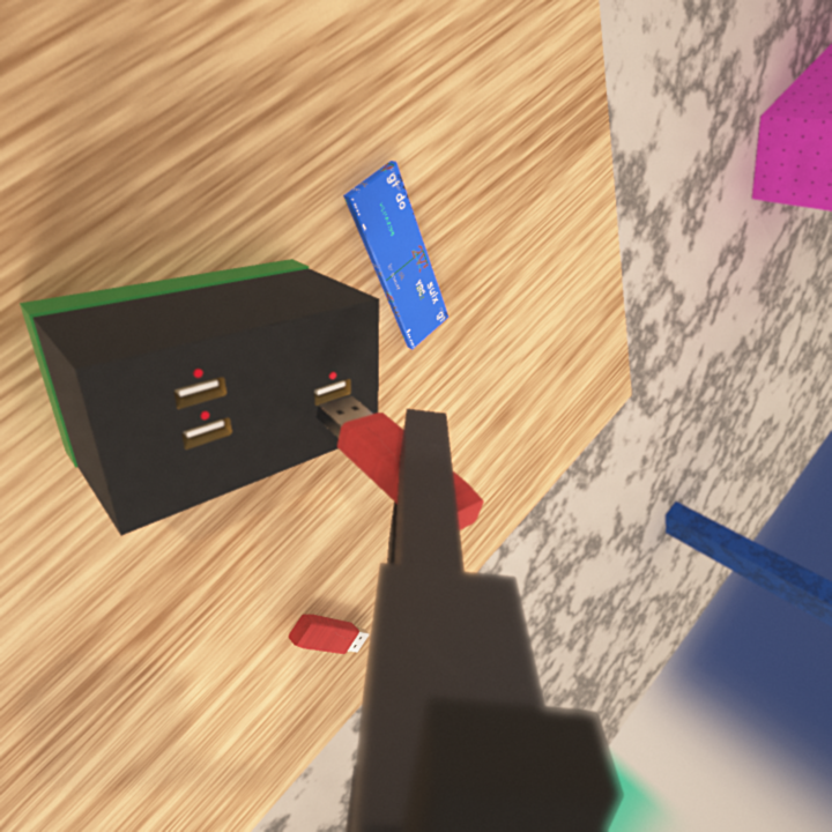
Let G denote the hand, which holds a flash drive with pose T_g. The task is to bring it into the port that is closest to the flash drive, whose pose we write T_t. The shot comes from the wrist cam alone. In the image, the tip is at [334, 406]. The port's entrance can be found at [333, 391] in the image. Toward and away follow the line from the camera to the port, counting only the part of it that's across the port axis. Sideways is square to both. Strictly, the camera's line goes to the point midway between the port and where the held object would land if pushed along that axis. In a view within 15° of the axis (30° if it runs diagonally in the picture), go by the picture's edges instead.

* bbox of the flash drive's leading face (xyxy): [315, 395, 352, 417]
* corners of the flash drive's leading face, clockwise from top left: [317, 404], [352, 395], [349, 408], [315, 417]
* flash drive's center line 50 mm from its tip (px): [458, 516]
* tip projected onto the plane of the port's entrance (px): [319, 396]

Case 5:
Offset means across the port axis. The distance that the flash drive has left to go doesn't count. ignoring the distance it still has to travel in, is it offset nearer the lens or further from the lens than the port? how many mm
nearer the lens, 3.3 mm

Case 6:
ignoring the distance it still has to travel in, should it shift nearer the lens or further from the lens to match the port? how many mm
further from the lens, 3.3 mm

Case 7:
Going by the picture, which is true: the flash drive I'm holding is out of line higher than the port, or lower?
lower

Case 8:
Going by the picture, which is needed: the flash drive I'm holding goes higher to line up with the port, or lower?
higher

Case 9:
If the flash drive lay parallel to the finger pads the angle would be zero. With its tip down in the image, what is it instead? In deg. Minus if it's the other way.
-9

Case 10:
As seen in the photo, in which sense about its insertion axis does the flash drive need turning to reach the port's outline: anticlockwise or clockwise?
anticlockwise

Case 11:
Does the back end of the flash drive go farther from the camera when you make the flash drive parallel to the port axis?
no
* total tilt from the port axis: 10°
